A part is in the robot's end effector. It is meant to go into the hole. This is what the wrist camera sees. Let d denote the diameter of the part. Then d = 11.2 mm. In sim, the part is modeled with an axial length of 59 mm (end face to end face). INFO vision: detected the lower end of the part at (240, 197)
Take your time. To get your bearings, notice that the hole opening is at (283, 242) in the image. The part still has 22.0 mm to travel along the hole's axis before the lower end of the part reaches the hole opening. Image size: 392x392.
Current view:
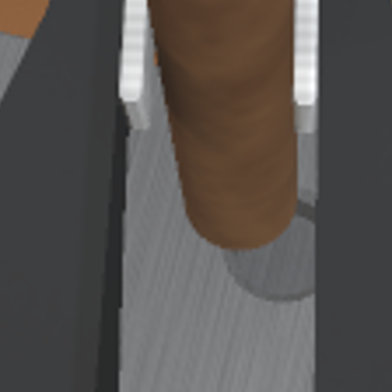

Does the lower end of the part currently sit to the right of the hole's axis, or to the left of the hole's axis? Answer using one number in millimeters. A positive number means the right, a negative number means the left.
-4
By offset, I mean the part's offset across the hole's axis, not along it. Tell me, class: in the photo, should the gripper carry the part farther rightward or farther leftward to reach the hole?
It should carry it farther rightward.
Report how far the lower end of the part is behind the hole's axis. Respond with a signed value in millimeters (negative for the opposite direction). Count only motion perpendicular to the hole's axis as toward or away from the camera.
-1
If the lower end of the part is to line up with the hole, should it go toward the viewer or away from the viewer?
Away
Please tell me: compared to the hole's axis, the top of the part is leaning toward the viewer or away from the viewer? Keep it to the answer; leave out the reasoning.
Away
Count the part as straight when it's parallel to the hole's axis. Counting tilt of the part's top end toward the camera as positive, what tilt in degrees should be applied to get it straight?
4°
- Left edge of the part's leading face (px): (183, 203)
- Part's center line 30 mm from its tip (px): (226, 57)
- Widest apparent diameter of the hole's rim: 102 px
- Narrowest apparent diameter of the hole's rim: 97 px
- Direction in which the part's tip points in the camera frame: [-0.02, 0.51, 0.86]
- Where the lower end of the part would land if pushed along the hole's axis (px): (249, 257)
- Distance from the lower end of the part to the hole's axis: 4 mm
